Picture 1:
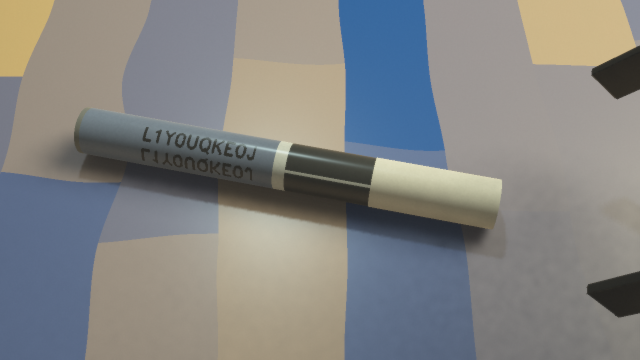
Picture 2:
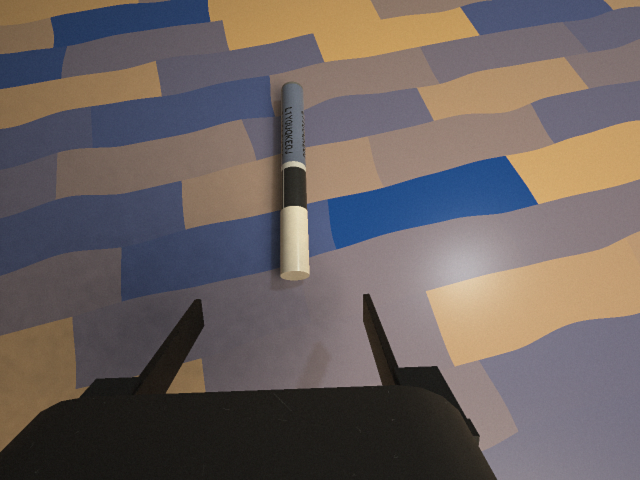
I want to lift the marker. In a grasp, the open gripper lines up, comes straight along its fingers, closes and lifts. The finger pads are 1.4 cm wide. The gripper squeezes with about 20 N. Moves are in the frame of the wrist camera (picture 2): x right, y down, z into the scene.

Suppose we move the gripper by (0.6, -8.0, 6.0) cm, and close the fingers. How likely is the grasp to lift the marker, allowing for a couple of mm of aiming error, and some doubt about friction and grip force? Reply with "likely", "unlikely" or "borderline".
likely
